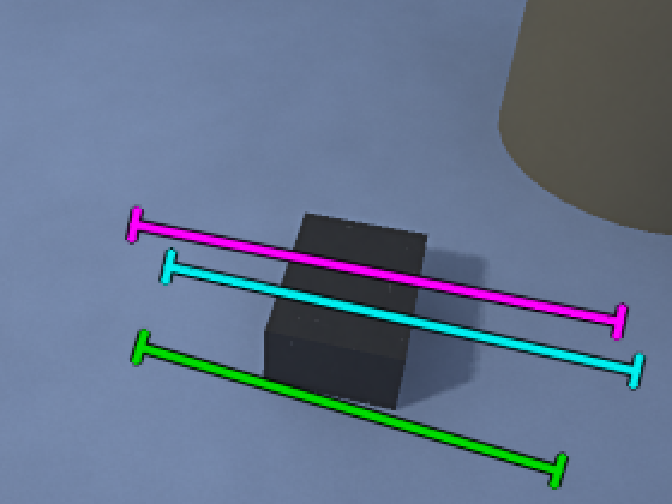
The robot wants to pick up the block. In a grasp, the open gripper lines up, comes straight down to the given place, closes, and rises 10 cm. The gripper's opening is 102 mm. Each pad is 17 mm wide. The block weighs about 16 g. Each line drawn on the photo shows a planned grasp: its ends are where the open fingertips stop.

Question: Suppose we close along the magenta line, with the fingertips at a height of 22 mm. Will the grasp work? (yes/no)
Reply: no
